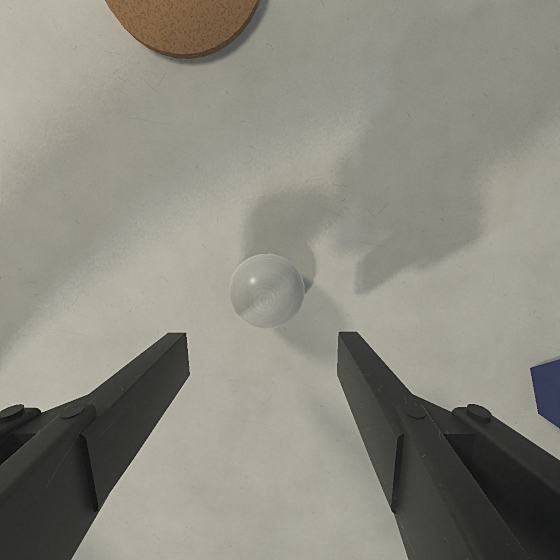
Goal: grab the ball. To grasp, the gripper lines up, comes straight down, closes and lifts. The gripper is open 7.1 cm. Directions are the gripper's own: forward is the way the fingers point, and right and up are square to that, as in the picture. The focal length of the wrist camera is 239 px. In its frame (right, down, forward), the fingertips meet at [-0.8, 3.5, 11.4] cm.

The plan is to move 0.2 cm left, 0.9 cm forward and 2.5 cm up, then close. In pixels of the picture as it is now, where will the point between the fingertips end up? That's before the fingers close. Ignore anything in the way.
[259, 298]

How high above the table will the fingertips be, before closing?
5.7 cm

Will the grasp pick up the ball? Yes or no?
No
